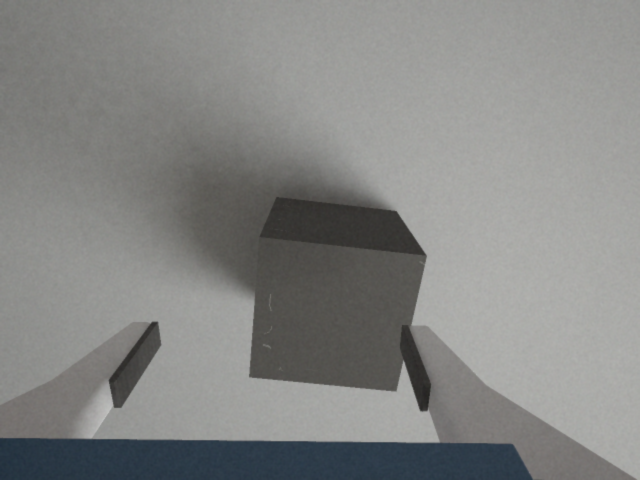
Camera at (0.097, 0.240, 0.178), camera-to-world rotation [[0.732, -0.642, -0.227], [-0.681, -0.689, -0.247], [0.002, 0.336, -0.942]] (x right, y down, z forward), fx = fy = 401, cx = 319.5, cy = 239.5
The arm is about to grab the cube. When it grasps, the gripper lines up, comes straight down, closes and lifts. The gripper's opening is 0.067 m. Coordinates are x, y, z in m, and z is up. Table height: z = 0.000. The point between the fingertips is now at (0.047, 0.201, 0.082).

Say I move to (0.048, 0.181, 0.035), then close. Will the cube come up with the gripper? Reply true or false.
true

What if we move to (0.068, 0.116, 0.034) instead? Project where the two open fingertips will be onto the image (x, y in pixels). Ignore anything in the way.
(387, 368) and (542, 370)

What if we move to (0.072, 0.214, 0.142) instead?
(16, 423) and (598, 429)

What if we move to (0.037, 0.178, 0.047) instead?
(225, 334) and (401, 337)
